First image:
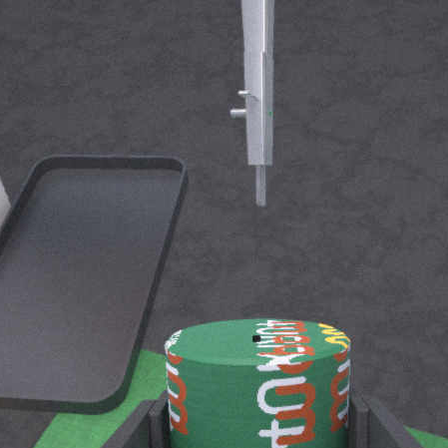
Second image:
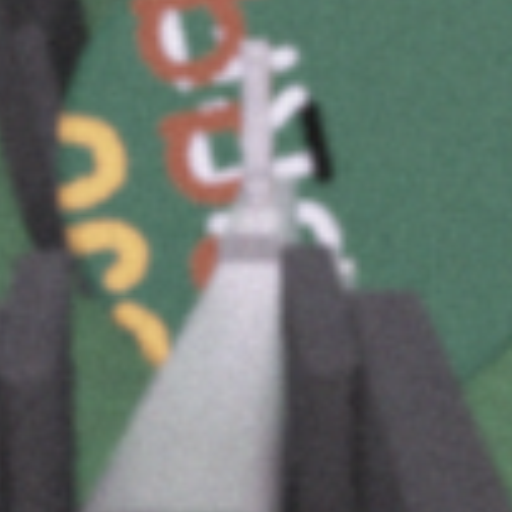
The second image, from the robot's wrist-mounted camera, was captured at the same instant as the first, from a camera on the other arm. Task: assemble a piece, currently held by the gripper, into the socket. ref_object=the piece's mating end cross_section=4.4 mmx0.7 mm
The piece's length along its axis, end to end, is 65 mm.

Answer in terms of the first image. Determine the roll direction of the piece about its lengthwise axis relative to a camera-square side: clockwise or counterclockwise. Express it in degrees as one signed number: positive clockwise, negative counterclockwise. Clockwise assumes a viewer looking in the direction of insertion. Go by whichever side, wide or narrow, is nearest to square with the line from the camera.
11
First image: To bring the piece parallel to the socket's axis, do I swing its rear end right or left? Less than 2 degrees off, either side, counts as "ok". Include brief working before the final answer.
Tip at (261, 205)
20 mm back along its center line: (258, 63)
If it were straight, that would be at (258, 63)
The difference has a component of 0.0 px right
At about 6.97 px/mm, that's 0.0 / 6.97 = 0.0 mm
Its rear end leans asin(0.0 / 20) = 0° that way
So: ok
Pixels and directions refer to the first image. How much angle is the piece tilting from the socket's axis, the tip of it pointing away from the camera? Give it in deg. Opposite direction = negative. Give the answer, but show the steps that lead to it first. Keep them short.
Tip at (261, 205)
20 mm back along its center line: (258, 63)
If it were straight, that would be at (258, 63)
The difference has a component of 0.0 px farther from the camera
At about 1.22 px/mm, that's 0.0 / 1.22 = 0.0 mm
Its rear end leans asin(0.0 / 20) = 0° that way
So: 0
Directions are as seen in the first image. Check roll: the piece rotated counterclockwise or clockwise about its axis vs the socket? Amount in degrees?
clockwise, 11 degrees
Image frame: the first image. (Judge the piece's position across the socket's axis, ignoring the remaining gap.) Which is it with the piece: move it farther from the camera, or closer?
Move it farther from the camera, 0.6 mm.
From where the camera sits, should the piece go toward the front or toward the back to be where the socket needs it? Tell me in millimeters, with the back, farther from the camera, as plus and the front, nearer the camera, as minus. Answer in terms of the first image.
+0.6 mm
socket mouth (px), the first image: (256, 338)
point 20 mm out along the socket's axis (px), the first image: (254, 210)
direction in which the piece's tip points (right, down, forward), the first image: [0.02, 0.97, 0.25]
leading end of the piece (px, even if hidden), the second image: (277, 215)
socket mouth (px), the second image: (316, 142)
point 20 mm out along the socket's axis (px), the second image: (301, 219)
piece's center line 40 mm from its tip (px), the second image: (225, 438)
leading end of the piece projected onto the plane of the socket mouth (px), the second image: (295, 136)
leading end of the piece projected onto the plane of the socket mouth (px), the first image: (263, 339)
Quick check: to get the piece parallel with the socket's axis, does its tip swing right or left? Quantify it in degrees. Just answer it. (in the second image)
0 degrees
